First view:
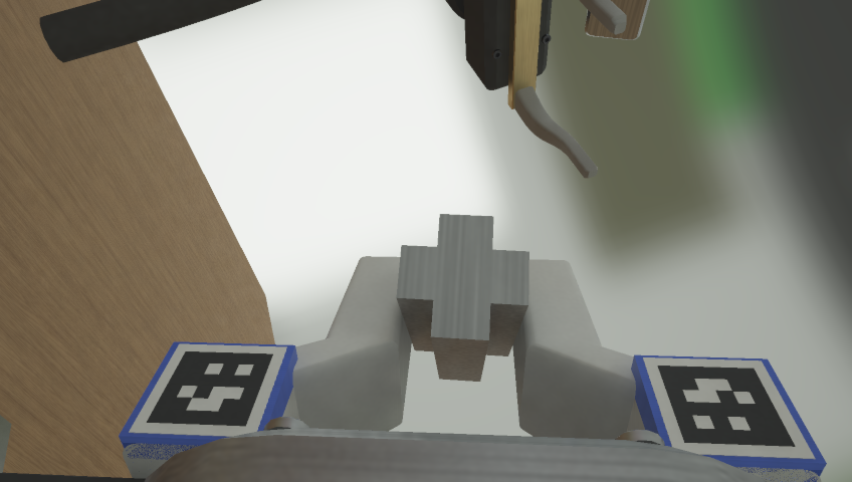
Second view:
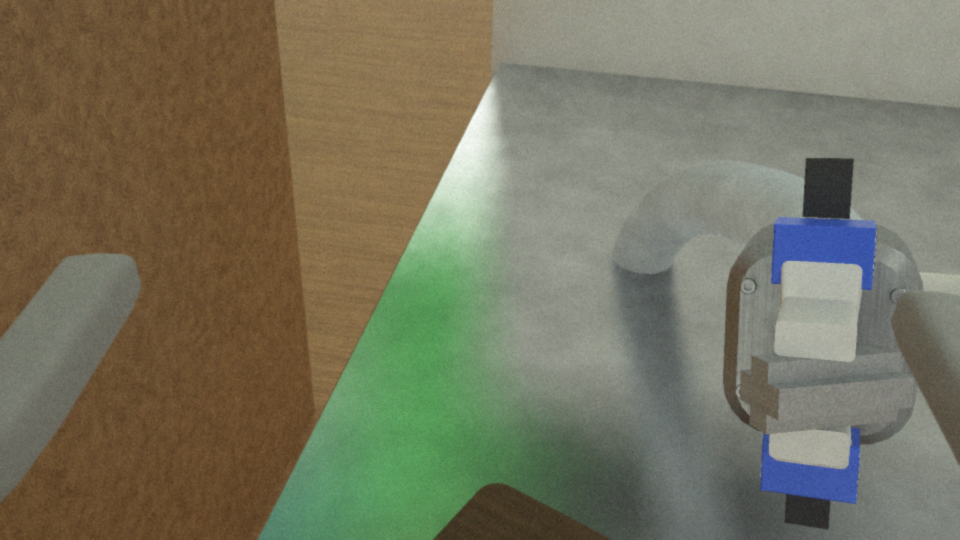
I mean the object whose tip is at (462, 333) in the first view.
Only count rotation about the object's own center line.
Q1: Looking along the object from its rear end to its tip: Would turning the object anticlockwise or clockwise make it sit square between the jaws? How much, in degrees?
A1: Anticlockwise, 2°
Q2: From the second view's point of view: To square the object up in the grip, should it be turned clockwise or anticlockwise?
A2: Clockwise
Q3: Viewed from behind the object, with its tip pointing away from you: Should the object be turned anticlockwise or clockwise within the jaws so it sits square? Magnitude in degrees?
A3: Anticlockwise, 2°
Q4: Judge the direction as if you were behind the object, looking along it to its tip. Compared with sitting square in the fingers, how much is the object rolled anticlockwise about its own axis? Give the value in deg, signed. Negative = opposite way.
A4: -2
